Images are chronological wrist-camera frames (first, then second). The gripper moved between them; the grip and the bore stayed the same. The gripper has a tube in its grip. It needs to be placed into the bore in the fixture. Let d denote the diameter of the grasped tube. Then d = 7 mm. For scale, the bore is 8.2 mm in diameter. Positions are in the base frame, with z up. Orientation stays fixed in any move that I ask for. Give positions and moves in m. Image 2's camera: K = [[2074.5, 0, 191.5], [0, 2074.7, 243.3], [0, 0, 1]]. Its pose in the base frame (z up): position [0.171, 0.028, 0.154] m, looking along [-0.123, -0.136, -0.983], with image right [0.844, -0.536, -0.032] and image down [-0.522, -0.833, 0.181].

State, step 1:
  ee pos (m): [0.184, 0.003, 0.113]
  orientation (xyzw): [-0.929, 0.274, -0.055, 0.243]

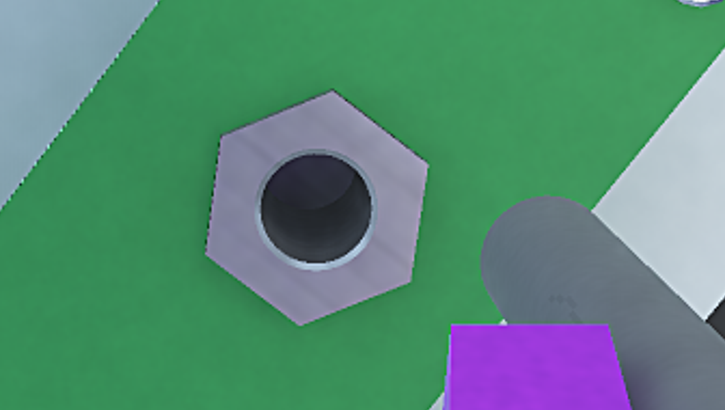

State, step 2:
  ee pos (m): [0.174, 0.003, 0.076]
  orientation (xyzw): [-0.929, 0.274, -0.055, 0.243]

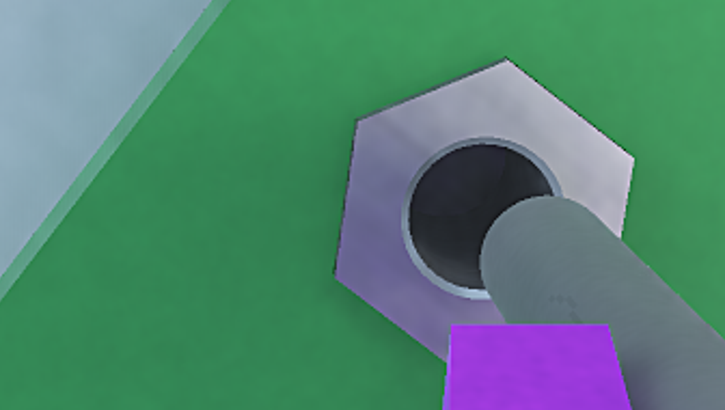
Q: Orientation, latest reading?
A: [-0.929, 0.274, -0.055, 0.243]
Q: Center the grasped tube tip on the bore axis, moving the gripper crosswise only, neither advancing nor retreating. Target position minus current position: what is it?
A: [-0.002, 0.003, 0.000]
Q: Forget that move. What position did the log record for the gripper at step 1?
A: [0.184, 0.003, 0.113]
